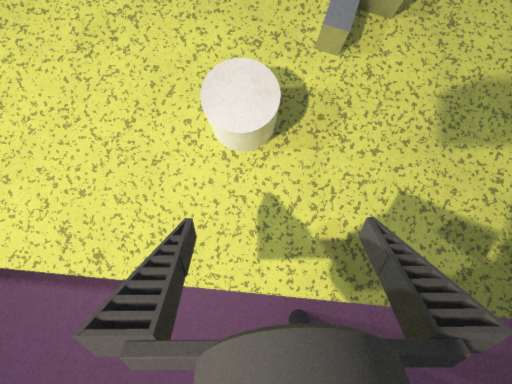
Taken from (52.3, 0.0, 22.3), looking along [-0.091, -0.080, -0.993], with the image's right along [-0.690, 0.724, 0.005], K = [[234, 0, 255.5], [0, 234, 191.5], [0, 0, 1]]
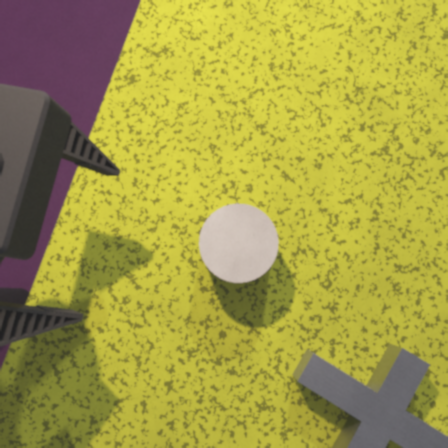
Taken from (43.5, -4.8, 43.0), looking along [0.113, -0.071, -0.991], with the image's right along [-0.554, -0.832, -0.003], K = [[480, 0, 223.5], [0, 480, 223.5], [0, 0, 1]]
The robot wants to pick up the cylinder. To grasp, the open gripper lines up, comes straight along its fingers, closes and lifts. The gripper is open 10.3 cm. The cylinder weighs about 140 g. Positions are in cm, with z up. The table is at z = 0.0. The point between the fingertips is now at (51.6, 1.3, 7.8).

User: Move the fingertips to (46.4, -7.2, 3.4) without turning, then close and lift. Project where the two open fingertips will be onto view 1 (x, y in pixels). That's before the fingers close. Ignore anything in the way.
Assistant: (181, 112) and (302, 111)

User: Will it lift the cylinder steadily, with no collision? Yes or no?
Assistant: Yes
